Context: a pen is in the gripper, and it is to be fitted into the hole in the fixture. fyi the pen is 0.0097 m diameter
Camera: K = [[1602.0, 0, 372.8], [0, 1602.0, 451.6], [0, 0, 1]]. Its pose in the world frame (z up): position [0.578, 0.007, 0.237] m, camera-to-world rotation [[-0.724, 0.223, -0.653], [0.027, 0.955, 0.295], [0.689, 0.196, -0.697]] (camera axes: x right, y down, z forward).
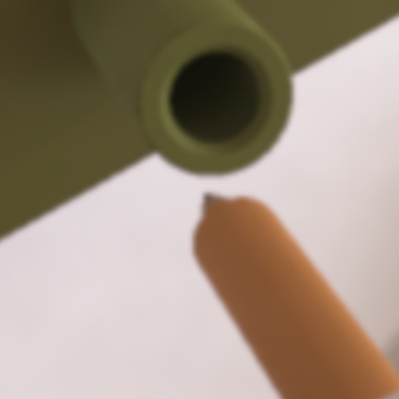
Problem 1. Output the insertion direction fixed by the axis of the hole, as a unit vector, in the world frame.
[-0.40, -0.23, -0.89]
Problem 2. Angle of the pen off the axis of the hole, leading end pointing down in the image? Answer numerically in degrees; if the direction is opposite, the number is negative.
-1
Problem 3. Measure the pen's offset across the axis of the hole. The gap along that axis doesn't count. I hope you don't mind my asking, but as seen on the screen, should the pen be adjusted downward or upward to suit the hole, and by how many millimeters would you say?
Upward, 7.3 mm
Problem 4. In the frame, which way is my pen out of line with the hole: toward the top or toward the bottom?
bottom
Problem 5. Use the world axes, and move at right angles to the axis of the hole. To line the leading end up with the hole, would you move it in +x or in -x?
-x
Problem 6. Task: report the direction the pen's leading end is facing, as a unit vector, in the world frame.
[-0.39, -0.24, -0.89]
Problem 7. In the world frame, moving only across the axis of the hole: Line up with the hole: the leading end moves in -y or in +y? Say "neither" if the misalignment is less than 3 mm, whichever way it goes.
-y
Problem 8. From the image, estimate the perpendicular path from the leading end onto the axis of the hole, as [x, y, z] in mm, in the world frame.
[-2.7, -7.3, 3.1]
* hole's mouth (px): (217, 100)
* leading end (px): (207, 196)
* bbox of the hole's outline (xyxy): [170, 53, 263, 146]
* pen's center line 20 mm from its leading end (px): (257, 269)
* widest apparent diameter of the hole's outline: 96 px
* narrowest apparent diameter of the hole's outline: 90 px
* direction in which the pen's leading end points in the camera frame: [-0.33, -0.49, 0.80]
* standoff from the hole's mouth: 10.1 mm
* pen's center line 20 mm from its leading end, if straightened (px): (255, 266)
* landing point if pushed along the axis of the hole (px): (186, 165)
